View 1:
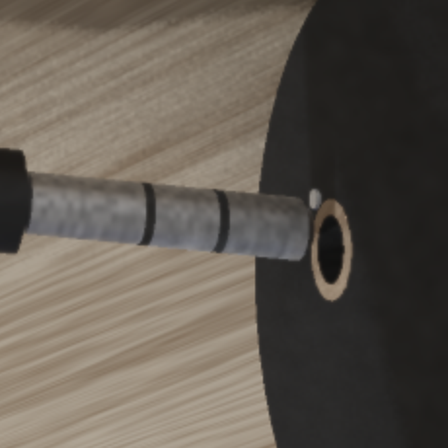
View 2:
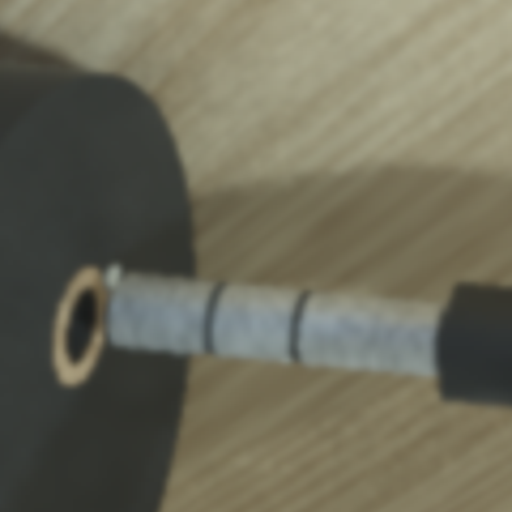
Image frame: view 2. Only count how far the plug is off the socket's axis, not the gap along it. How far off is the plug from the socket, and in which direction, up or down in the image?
1.8 mm up
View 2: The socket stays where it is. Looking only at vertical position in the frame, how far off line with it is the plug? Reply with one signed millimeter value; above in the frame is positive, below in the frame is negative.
+1.8 mm
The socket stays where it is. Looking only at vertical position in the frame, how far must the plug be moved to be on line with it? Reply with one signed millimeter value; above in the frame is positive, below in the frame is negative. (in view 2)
-1.8 mm
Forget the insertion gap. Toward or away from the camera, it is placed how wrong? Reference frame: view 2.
Too far away from the camera
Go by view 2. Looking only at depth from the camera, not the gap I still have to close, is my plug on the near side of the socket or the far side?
It's on the far side.
